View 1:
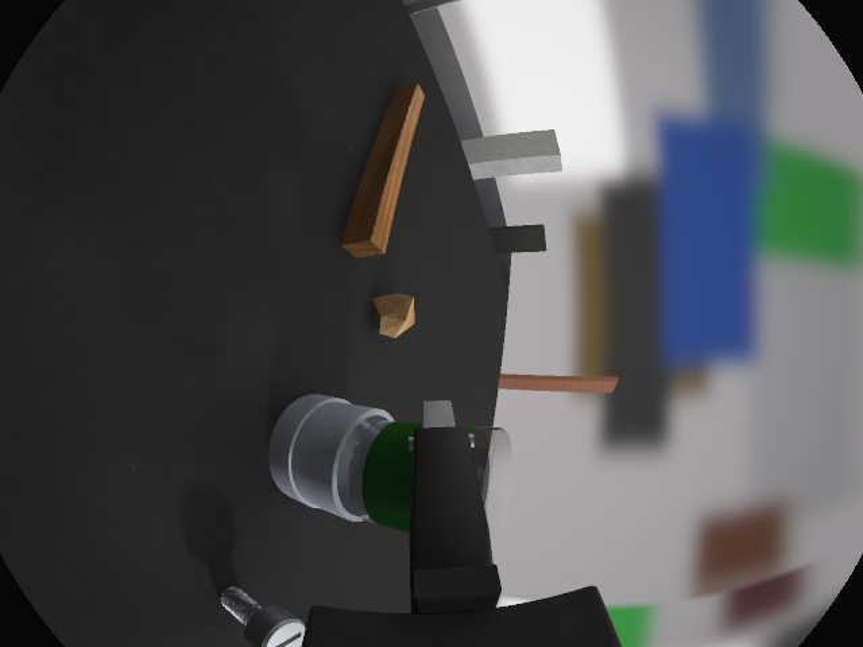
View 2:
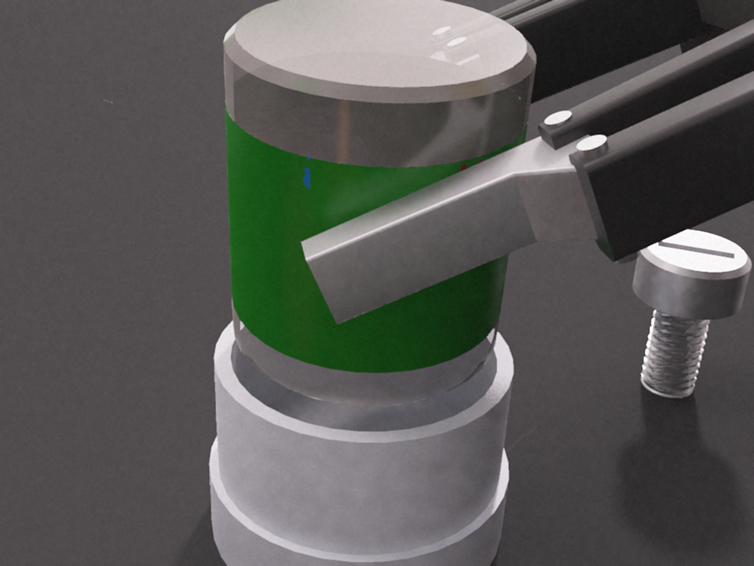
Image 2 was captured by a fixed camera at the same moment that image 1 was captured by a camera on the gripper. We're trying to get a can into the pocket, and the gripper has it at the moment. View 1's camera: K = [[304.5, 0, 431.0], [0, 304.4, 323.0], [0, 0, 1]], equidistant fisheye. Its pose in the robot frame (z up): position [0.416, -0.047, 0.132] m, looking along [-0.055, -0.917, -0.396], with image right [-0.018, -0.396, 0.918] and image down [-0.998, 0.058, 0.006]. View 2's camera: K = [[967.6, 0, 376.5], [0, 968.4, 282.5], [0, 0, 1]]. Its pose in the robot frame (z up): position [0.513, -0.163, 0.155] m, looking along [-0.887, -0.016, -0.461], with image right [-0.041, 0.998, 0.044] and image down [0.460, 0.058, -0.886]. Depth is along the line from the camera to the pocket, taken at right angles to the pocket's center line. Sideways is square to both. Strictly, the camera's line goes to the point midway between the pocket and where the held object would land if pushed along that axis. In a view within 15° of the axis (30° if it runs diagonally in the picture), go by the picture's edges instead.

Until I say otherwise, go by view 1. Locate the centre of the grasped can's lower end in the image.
[379, 471]

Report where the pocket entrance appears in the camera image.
[371, 466]

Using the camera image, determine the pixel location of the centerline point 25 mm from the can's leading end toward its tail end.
[420, 478]

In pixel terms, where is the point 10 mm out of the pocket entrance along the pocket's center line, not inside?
[386, 470]

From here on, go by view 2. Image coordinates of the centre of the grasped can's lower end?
[364, 328]

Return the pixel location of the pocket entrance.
[364, 352]

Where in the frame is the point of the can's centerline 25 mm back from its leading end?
[370, 229]

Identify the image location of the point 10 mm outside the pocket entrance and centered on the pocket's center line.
[366, 312]

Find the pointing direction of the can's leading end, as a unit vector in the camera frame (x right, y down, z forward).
[-0.05, 0.84, 0.53]

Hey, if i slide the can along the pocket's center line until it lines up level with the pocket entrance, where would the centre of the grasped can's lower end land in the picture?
[364, 347]

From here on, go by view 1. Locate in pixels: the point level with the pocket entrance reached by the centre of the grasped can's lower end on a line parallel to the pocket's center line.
[371, 469]

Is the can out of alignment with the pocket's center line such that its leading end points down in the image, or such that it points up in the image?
down

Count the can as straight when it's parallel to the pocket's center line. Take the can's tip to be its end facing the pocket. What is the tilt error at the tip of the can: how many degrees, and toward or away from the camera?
3° away from the camera

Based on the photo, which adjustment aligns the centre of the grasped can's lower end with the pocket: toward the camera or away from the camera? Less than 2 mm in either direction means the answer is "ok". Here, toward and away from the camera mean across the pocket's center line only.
ok

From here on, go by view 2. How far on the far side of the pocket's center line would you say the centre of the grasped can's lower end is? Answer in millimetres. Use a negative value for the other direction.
2.0
